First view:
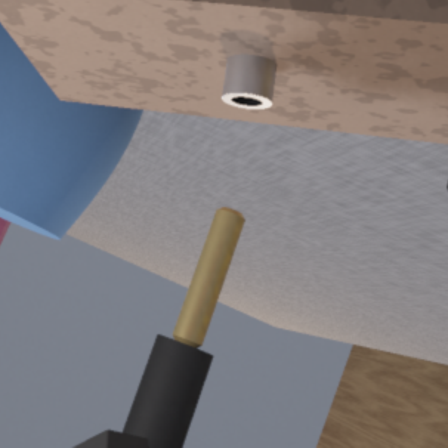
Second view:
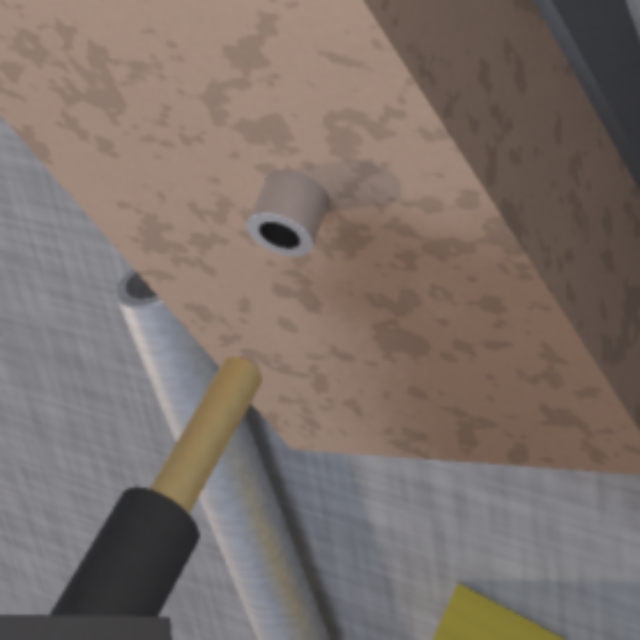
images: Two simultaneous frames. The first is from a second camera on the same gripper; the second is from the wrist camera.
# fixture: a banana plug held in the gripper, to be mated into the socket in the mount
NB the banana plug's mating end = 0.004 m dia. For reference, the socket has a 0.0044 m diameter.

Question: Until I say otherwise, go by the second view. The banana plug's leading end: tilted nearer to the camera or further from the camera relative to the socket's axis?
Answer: further
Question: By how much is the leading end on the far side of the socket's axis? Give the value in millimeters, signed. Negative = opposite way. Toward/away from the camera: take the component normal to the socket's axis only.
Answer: -1
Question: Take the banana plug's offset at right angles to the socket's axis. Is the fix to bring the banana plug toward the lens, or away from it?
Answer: Away from the lens, 1 mm.
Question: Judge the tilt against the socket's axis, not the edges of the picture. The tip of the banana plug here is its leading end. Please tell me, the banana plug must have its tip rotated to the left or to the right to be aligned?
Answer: To the left.
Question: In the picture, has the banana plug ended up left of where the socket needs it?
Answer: No
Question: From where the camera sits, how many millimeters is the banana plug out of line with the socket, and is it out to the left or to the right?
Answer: 2 mm, to the right
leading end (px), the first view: [232, 210]
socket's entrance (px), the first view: [246, 101]
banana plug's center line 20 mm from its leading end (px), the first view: [180, 360]
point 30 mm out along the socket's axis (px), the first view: [217, 322]
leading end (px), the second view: [245, 367]
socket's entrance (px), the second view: [279, 235]
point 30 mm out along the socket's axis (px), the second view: [172, 501]
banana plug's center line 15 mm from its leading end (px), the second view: [175, 491]
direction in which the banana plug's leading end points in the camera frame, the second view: [0.49, -0.58, 0.65]
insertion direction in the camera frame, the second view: [0.40, -0.73, 0.55]
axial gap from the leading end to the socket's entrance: 16 mm
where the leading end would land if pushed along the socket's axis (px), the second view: [297, 234]
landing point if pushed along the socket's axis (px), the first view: [247, 96]
